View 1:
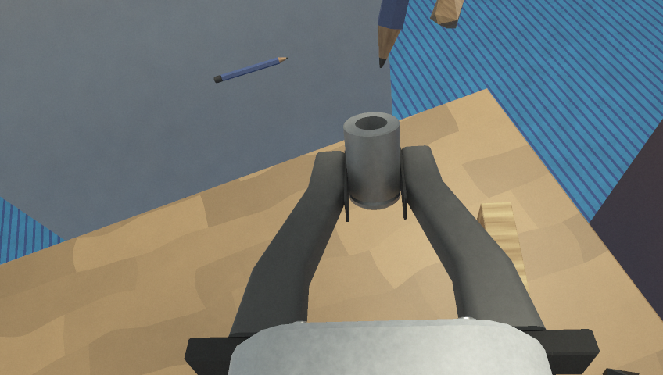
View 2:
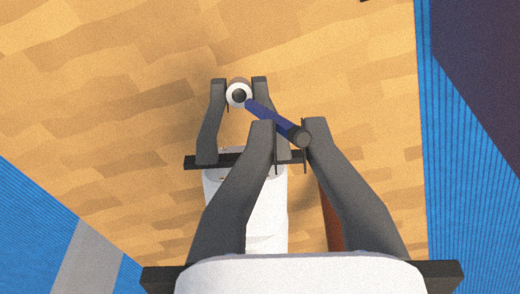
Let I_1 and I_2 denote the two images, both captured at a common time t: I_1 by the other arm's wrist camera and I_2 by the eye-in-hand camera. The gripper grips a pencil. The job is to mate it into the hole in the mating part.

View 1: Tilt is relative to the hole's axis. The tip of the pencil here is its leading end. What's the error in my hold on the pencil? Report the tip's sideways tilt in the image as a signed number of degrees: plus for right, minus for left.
-14°
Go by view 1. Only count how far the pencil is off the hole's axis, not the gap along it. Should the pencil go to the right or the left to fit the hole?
It should go to the left.
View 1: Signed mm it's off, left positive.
-3.6 mm
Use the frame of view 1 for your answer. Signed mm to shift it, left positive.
3.6 mm
